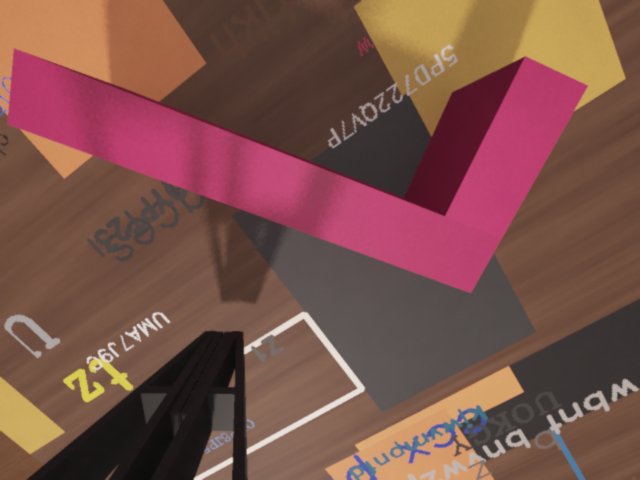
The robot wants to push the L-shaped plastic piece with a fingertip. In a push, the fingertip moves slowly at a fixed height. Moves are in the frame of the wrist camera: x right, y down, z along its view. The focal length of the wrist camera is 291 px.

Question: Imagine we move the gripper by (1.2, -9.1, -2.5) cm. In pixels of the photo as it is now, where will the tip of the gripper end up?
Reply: (238, 34)

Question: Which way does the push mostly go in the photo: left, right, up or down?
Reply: up

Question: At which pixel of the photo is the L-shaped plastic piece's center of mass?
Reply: (324, 173)

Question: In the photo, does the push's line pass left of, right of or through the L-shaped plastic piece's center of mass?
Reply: Left of it

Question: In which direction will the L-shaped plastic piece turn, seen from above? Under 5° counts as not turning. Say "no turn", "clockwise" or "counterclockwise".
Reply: clockwise
